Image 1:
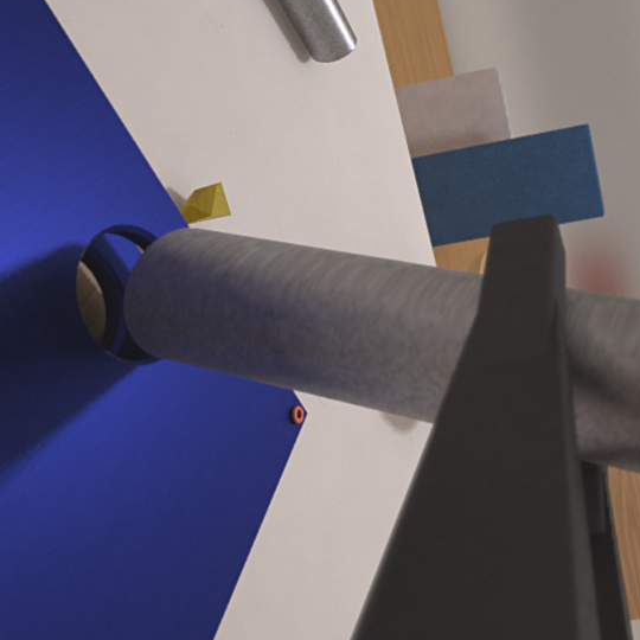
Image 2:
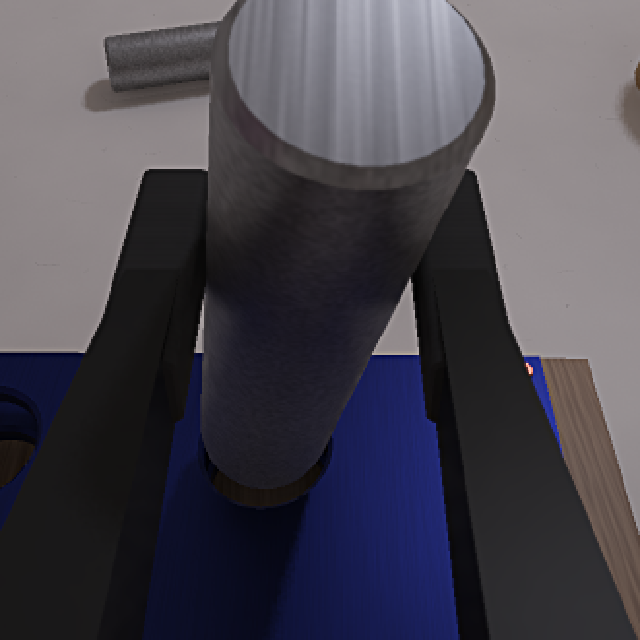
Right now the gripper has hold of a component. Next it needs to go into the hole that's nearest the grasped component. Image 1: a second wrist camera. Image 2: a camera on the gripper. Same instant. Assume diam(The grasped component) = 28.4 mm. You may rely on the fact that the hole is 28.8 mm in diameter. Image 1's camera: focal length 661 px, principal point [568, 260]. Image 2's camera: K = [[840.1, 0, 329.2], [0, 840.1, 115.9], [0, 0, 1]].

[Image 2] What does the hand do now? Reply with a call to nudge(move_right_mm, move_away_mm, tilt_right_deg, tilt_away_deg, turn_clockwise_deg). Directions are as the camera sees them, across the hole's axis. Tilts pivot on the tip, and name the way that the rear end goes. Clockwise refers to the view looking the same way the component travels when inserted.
nudge(-0.4, 1.5, -5, 20, 0)
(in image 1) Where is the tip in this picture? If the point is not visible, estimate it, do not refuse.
[180, 292]
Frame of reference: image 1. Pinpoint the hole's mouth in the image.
[137, 294]
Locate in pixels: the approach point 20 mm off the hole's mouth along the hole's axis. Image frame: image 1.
[222, 279]
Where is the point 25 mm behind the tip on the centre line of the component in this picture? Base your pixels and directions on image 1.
[275, 311]
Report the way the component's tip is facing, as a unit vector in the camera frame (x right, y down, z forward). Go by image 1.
[-0.94, -0.14, 0.30]
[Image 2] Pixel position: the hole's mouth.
[265, 444]
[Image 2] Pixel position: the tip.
[265, 421]
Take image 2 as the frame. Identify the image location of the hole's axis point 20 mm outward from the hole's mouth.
[261, 389]
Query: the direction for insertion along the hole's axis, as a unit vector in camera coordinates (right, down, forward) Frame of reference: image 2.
[0.00, 0.82, 0.58]
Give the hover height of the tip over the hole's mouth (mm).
11 mm
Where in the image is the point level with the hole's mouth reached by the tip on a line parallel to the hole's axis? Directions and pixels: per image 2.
[267, 449]
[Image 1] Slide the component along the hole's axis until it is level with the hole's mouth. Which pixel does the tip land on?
[135, 300]
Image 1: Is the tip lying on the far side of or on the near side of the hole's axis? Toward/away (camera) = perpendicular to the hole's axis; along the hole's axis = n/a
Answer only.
near side
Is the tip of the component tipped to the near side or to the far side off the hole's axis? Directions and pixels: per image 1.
far side
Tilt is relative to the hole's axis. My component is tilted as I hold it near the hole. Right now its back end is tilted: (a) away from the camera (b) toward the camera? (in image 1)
b
